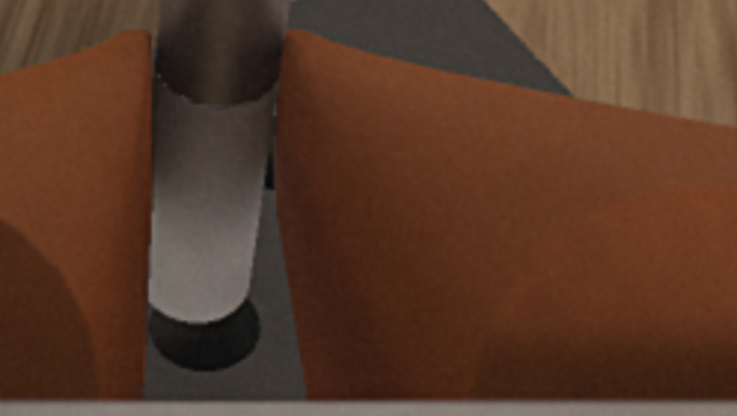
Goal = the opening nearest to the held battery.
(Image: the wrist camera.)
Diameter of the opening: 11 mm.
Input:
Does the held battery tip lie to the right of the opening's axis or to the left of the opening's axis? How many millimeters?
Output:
Left, 1.0 mm
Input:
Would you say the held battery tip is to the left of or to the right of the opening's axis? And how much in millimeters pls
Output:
Left, 1.0 mm
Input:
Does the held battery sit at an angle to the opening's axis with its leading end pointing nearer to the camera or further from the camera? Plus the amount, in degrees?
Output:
Further, 2.7 degrees
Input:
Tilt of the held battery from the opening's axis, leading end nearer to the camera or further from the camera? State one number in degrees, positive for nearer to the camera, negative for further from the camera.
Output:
-2.7
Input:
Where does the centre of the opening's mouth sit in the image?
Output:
(204, 326)
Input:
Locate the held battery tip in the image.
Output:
(194, 279)
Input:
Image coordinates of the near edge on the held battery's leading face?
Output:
(193, 323)
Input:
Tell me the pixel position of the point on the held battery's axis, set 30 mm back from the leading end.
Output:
(217, 63)
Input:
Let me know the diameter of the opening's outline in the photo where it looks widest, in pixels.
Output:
112 px
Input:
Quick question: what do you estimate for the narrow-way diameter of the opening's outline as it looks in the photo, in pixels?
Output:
89 px
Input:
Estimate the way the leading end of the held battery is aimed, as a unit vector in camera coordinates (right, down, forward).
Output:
[-0.06, 0.69, 0.72]
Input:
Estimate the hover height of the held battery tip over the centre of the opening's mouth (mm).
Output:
6.9 mm
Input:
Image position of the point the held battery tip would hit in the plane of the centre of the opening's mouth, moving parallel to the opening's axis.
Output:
(194, 324)
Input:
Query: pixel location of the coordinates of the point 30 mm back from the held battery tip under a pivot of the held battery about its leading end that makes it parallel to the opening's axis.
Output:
(196, 51)
